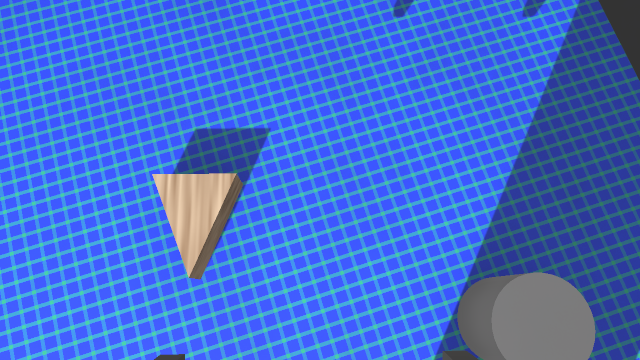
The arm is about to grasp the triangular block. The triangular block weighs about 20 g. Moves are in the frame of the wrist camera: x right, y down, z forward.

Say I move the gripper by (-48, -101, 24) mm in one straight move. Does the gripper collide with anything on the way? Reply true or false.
false
